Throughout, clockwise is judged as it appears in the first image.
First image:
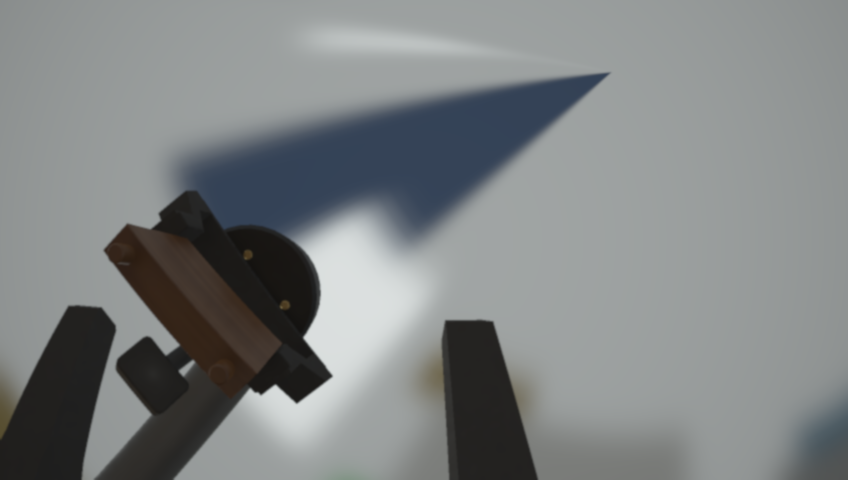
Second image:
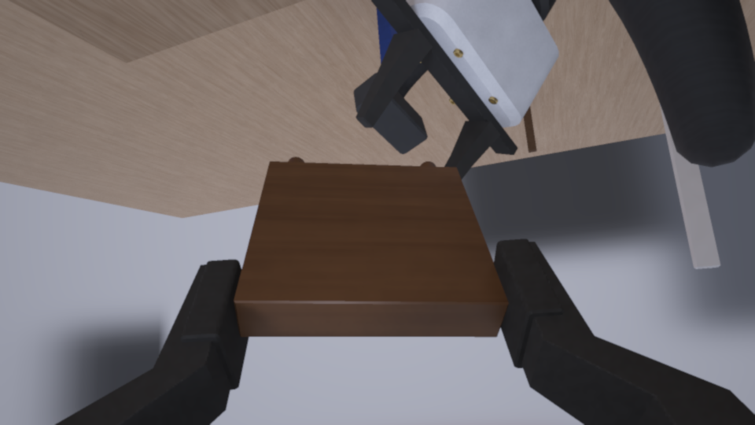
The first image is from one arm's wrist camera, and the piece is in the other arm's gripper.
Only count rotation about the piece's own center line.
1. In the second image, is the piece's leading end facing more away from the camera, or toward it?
away
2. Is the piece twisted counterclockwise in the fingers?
yes
